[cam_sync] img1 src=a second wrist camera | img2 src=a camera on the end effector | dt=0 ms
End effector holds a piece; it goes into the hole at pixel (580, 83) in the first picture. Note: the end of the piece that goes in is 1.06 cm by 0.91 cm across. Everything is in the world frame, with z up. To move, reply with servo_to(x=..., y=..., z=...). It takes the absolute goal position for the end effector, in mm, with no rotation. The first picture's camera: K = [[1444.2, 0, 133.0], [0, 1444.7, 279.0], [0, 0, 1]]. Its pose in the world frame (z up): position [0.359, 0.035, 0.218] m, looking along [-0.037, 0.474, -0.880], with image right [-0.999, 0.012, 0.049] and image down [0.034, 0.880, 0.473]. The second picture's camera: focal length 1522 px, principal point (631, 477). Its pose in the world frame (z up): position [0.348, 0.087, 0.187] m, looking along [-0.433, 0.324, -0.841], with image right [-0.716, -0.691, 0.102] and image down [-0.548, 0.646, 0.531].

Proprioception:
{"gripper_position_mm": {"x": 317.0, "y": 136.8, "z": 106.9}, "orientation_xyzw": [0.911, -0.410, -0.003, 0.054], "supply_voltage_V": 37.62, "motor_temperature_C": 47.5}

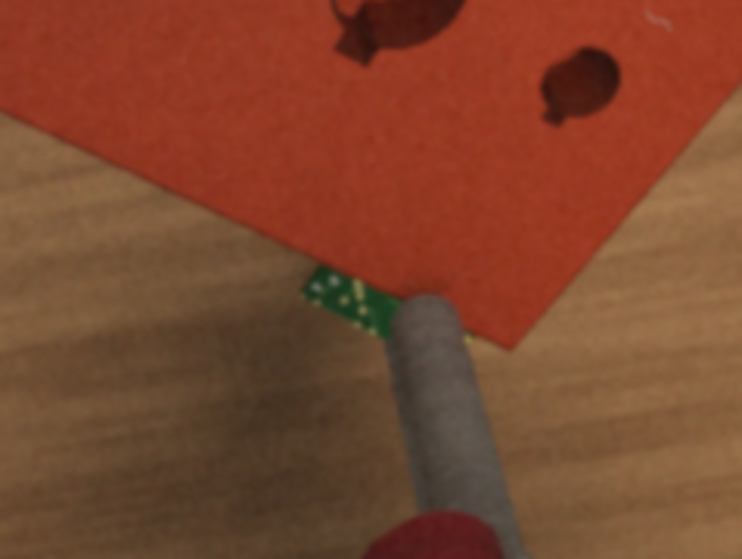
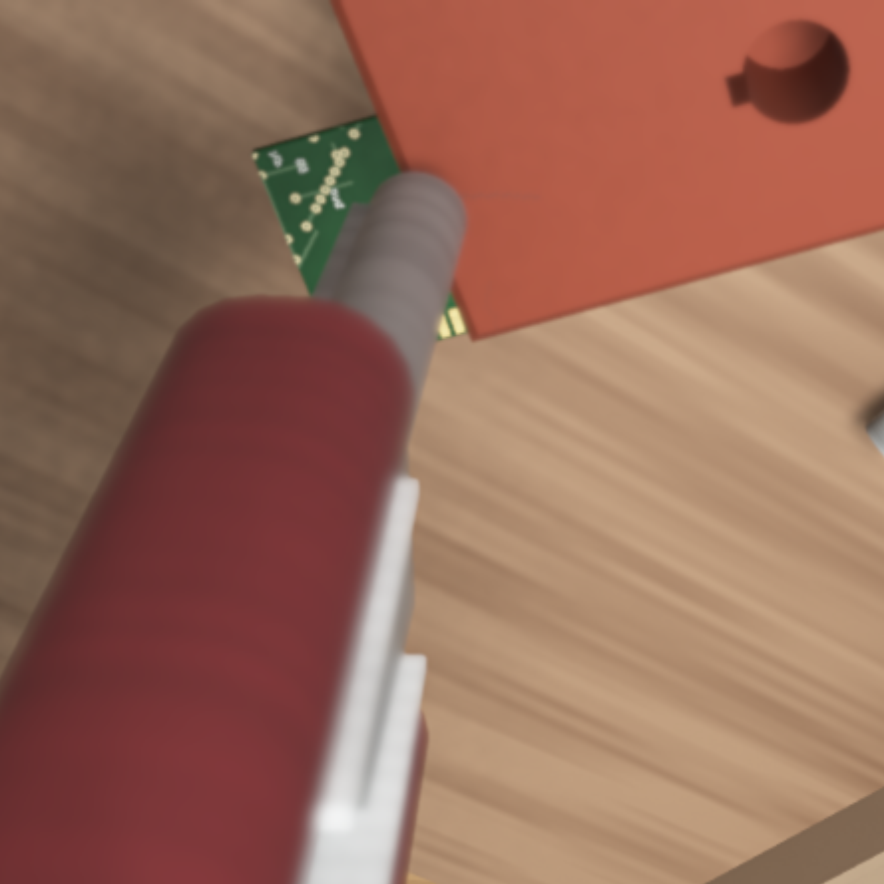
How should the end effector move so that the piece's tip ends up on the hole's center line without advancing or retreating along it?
servo_to(x=300.9, y=104.0, z=111.0)
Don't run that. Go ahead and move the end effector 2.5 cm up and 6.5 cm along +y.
servo_to(x=317.0, y=201.8, z=131.9)
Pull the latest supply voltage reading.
37.62 V
